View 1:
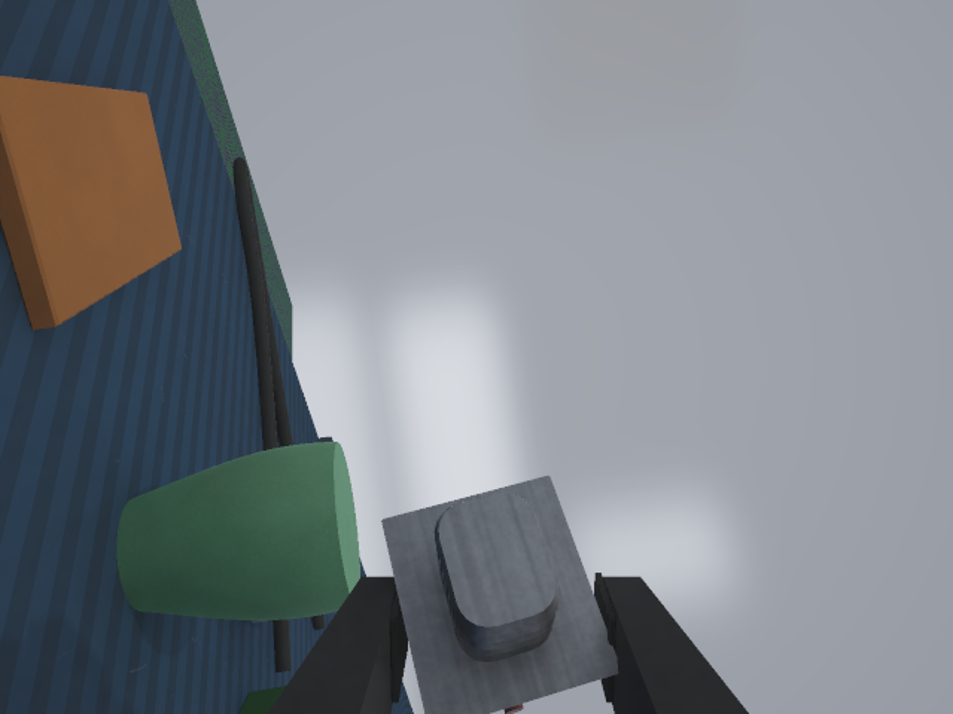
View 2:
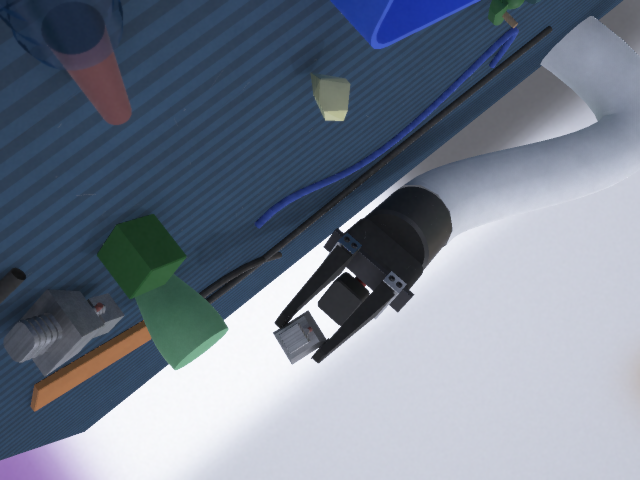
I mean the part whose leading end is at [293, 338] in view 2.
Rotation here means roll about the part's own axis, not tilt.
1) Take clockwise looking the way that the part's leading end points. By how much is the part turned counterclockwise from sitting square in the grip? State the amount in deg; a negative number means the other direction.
16
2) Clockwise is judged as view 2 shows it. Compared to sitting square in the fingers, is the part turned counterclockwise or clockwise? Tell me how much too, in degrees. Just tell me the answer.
16 degrees clockwise
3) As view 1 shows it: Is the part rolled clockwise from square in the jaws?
no
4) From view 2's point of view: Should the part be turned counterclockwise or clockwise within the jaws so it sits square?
counterclockwise
